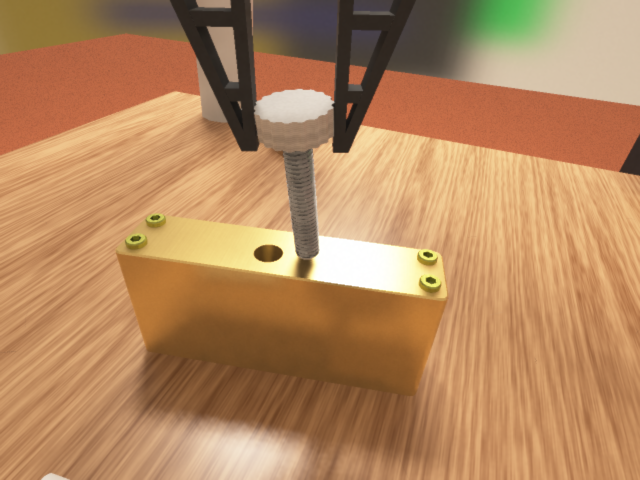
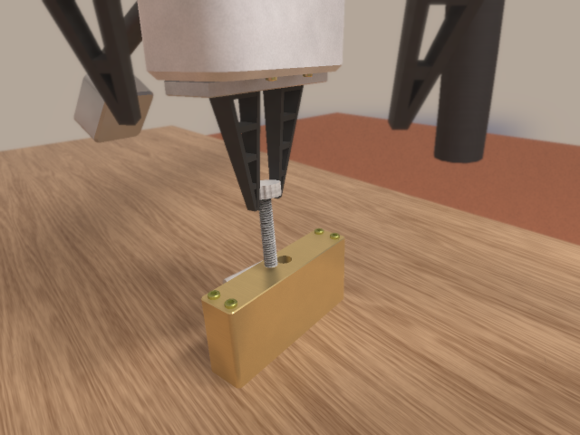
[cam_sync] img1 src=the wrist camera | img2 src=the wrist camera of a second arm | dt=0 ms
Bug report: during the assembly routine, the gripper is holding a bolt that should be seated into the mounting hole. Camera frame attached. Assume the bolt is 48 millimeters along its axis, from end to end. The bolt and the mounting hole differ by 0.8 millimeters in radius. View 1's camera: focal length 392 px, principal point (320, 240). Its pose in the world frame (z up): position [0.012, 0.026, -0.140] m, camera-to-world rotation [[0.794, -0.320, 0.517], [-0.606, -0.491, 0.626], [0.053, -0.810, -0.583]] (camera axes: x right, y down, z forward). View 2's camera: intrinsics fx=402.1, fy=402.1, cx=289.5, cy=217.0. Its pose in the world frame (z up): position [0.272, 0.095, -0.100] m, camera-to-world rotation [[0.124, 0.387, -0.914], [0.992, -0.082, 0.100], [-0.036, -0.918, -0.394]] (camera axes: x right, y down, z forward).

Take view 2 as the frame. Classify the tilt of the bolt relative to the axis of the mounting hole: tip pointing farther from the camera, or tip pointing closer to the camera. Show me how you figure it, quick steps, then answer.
If it were straight, the bolt would be seen about 60° from end-on
It's seen about 69° from end-on
Its top leans 69 - 60 = 9° farther from the camera, so its tip points closer to the camera
Final answer: Closer
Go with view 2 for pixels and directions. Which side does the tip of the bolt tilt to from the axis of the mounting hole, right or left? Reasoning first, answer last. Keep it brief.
Tip at (271, 265)
30 mm back along its center line: (265, 214)
If it were straight, that would be at (268, 217)
The difference has a component of 2.1 px left
At about 1.83 px/mm, that's 2.1 / 1.83 = 1.1 mm
Its top leans asin(1.1 / 30) = 2° that way, so its tip points right
Final answer: Right
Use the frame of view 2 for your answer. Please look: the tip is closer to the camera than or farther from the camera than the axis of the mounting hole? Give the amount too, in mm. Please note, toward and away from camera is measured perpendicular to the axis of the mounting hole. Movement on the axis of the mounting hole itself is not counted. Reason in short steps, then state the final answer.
View 2: tip at (271, 265), mounting hole at (284, 259)
View 1: tip at (307, 251), mounting hole at (268, 253)
Let g be the gap along the axis, d the offset away from view 2's camera, and s the offset to the right in view 2
s ≈ -7.7 mm
In view 2 it looks -3.0 mm out along the axis: 0.87 g + 0.49 d + 0.01 s = -3.0
In view 1 it looks 12.3 mm across the axis (right is positive): -0.9 d - 0.44 s = 12.3
Solving: g = 2.2 mm, d = -9.9 mm
Final answer: Closer, 9.9 mm
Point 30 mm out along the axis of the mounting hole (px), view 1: (265, 167)
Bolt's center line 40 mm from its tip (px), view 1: (296, 135)
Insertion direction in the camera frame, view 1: [-0.05, 0.81, 0.58]
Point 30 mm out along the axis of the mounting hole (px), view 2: (281, 213)
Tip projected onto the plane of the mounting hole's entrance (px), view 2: (271, 268)
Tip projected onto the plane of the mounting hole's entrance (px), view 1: (307, 256)
